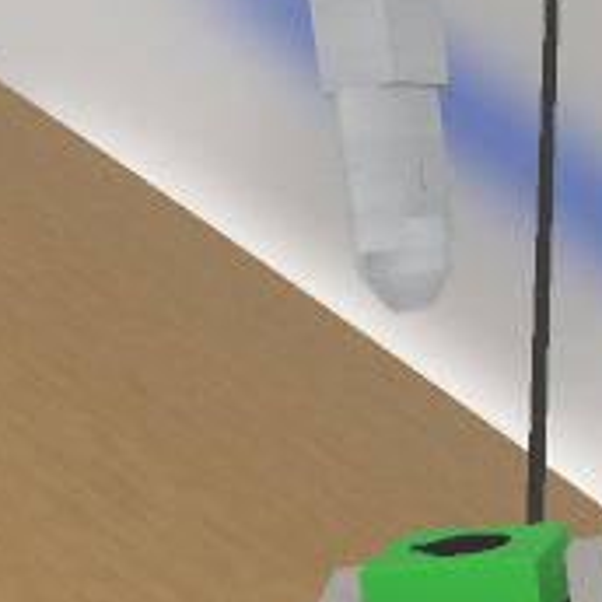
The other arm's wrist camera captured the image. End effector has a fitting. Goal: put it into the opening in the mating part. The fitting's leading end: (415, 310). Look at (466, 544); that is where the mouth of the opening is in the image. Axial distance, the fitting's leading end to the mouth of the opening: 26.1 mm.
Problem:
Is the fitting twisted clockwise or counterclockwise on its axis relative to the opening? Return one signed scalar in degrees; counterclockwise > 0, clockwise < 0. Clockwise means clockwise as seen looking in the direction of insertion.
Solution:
-16.3
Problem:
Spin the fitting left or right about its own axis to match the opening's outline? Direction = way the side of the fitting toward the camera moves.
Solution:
Right
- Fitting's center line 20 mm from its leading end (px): (391, 127)
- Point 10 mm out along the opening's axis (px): (454, 455)
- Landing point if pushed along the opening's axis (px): (446, 545)
